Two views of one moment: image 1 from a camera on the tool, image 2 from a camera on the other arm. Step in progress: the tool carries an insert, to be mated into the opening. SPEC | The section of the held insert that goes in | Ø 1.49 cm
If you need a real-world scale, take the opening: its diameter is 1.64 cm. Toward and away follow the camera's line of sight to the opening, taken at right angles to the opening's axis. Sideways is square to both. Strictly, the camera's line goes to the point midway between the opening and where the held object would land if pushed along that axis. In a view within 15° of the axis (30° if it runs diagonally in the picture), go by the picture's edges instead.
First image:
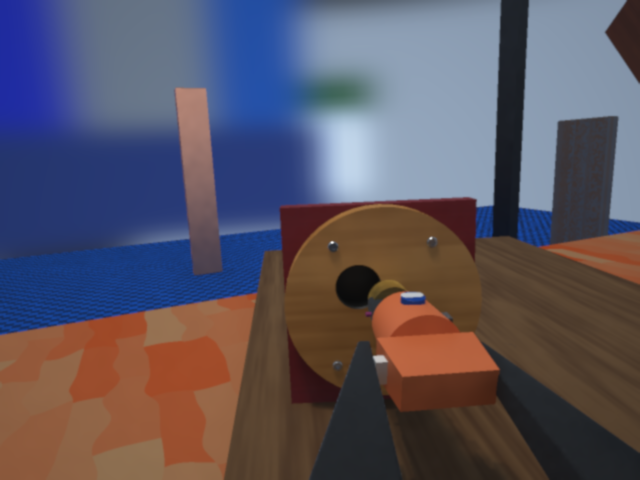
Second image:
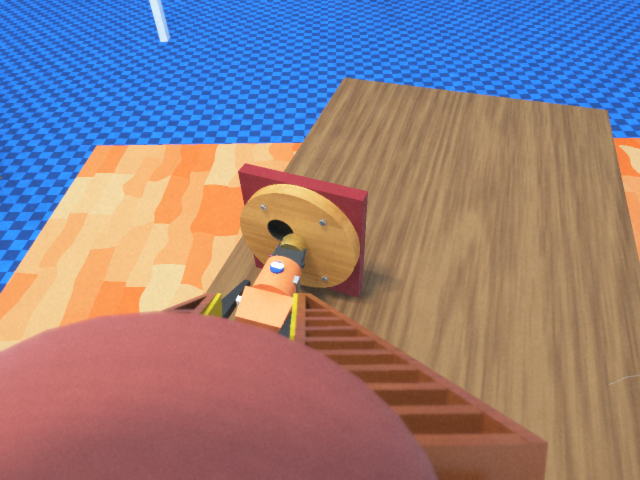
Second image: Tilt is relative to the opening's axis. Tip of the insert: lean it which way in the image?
Right
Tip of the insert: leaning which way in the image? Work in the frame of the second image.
Left
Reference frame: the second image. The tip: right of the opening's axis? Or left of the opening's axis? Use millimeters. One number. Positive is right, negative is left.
10.8
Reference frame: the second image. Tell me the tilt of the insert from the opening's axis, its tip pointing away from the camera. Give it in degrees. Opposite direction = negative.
-1
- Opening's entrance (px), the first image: [358, 287]
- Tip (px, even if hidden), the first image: [385, 296]
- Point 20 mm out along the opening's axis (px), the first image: [364, 305]
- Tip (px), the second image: [295, 240]
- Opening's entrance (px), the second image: [280, 231]
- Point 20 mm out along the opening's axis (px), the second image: [265, 253]
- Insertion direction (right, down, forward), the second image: [0.38, -0.66, 0.65]
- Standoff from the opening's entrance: 1.0 mm
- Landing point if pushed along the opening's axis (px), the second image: [296, 239]
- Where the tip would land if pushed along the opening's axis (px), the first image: [385, 295]
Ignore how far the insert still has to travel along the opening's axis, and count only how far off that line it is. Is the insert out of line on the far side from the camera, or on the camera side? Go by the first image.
On the far side from the camera, 7.3 mm.
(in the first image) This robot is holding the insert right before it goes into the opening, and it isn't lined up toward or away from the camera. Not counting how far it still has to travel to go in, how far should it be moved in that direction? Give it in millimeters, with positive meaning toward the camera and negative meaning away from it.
+7.3 mm
